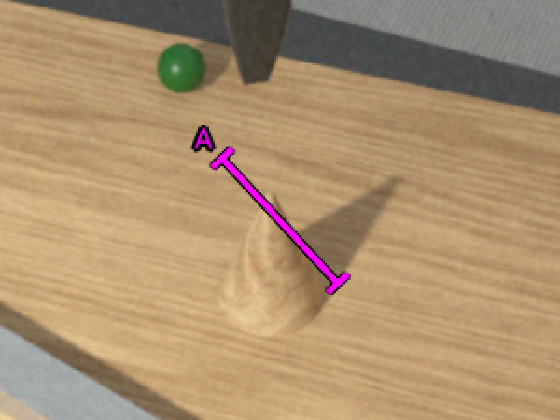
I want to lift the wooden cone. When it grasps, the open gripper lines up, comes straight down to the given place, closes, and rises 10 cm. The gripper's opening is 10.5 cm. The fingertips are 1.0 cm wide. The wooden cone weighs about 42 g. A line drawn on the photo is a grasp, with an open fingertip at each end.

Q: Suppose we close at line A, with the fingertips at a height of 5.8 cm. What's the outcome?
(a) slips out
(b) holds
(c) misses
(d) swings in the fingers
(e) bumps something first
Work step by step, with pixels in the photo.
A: Open fingertips: [222, 158] and [337, 283]
Way in: clear.
The fingers overlap it by 2.1 cm from their tips.
Width at the pads: 1.6 cm
Once gripped, the pads press on it about 20° from head-on.
Weight: about 42 g
Center of mass: [271, 270], 0.4 cm horizontally from the middle of where it's gripped
The pads can hold that.
Answer: b
